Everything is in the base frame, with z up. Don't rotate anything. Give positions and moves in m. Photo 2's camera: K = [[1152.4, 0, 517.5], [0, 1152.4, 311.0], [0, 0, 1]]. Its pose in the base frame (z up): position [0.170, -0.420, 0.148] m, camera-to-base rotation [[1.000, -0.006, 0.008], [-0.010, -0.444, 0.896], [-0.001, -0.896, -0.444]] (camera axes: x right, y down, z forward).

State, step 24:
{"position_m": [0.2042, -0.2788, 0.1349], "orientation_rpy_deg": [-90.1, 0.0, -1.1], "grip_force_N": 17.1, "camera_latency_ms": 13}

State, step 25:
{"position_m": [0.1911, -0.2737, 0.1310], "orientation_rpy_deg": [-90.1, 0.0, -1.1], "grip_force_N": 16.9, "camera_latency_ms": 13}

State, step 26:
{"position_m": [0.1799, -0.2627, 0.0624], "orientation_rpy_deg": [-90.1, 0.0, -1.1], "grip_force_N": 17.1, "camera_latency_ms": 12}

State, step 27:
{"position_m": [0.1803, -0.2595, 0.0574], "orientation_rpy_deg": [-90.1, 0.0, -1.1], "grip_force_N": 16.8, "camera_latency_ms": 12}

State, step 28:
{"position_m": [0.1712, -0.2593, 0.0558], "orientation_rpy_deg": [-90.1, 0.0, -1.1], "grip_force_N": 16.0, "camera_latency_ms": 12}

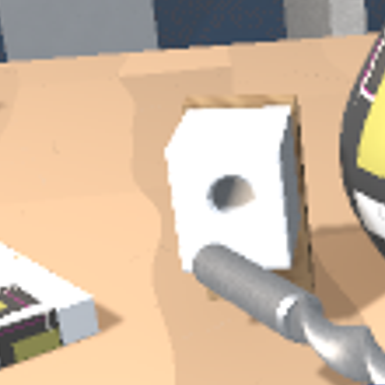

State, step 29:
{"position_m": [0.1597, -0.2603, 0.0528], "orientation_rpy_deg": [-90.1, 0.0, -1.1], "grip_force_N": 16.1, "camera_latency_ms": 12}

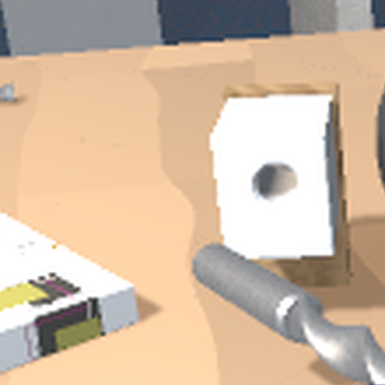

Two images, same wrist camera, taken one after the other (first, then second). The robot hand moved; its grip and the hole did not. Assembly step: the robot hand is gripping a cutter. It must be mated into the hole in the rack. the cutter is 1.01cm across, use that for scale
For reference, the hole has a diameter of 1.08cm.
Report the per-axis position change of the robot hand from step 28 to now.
[-0.0115, -0.0010, -0.0030]
